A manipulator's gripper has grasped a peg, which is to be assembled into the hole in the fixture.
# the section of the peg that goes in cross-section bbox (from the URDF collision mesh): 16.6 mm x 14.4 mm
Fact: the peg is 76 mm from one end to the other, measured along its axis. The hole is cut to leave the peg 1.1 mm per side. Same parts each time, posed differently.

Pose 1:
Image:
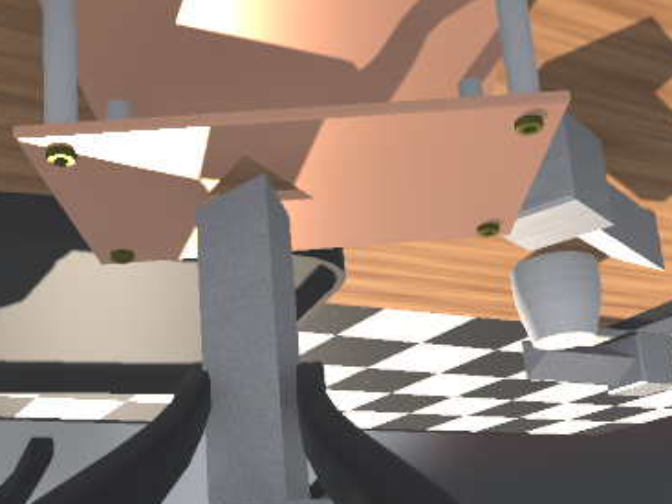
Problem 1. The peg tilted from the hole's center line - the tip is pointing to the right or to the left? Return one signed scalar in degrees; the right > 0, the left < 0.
0
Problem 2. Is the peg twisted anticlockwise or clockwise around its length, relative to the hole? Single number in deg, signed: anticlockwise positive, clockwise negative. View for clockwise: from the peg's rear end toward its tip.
-19
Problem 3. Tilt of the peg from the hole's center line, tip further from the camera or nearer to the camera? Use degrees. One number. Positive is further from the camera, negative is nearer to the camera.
2
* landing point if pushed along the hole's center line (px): (249, 183)
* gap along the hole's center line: 3.0 mm

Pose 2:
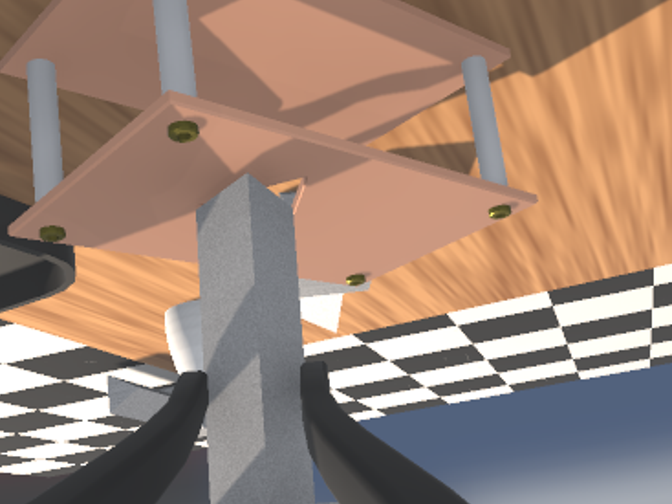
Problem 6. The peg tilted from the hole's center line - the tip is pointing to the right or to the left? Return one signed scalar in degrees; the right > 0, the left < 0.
3
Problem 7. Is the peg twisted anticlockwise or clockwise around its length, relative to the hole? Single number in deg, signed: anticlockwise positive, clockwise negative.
34
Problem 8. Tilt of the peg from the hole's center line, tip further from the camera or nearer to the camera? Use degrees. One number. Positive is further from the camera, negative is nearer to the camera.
1
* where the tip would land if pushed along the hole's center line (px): (244, 185)
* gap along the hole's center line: 2.2 mm

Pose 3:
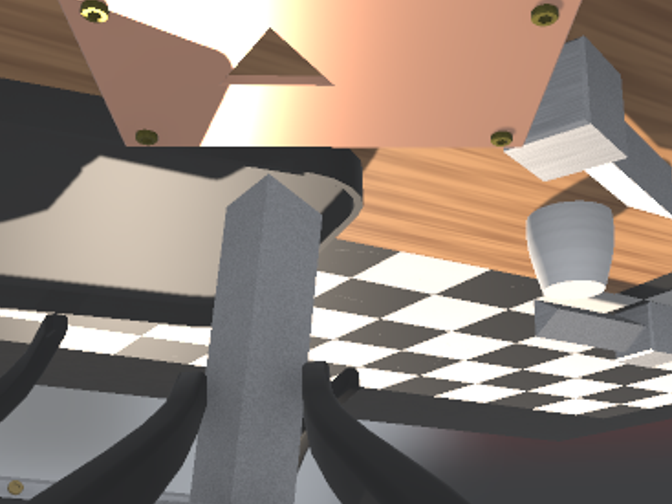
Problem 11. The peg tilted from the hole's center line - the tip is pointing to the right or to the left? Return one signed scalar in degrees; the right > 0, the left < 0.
5
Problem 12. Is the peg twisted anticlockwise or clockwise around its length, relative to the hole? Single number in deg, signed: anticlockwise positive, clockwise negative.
0
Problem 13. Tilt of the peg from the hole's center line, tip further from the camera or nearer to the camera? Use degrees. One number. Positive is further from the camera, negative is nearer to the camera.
1
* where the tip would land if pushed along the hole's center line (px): (274, 57)
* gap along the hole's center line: 26.6 mm

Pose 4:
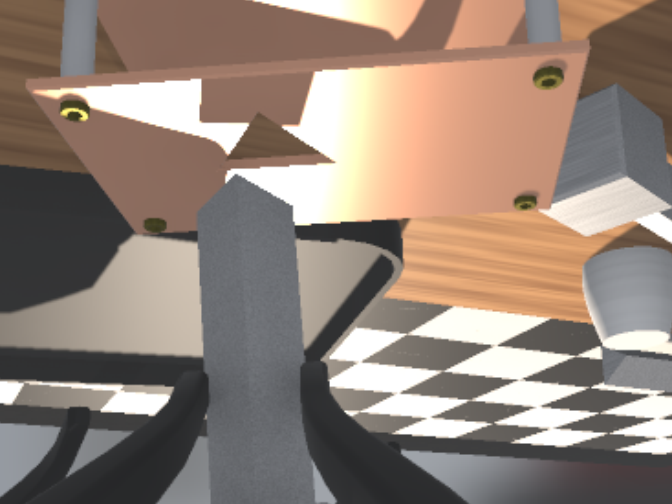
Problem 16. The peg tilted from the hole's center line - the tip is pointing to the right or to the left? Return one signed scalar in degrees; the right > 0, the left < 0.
-4
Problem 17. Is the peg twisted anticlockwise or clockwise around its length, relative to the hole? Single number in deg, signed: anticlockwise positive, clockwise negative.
-6
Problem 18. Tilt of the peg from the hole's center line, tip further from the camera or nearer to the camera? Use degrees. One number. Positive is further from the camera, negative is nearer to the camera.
-2
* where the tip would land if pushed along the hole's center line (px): (242, 151)
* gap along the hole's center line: 8.6 mm

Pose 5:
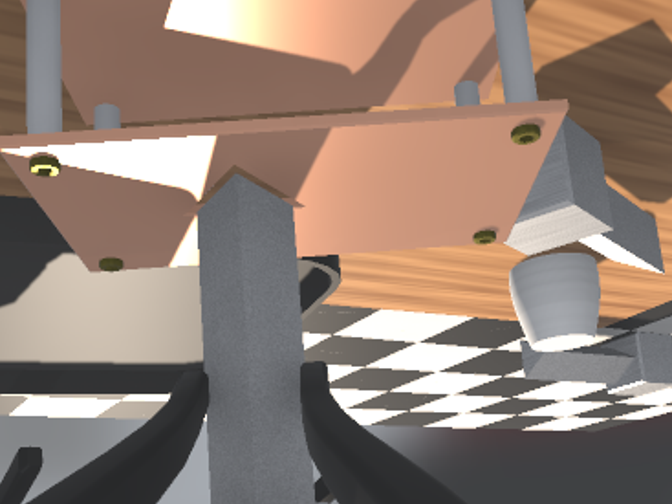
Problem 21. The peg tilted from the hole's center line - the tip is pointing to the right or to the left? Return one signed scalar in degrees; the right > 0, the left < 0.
0
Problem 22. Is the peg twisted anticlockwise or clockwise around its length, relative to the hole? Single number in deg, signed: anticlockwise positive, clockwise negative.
0
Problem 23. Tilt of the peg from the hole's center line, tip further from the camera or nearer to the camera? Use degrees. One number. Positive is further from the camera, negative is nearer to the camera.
0
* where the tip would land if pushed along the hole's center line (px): (242, 197)
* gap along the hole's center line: 0.1 mm

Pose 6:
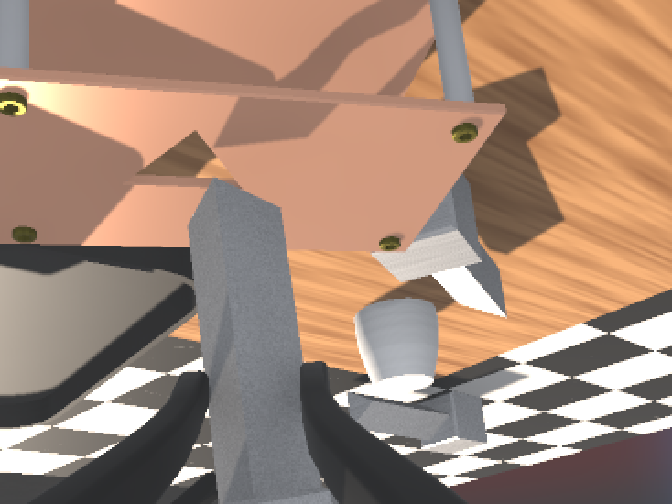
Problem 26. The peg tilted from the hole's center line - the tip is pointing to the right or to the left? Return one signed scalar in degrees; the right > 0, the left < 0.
-3
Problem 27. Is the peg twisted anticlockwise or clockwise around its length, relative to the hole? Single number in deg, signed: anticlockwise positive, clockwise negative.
22
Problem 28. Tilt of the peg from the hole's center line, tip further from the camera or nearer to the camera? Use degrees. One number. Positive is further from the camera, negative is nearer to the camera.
0
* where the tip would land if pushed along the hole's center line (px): (224, 164)
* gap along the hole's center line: 7.6 mm
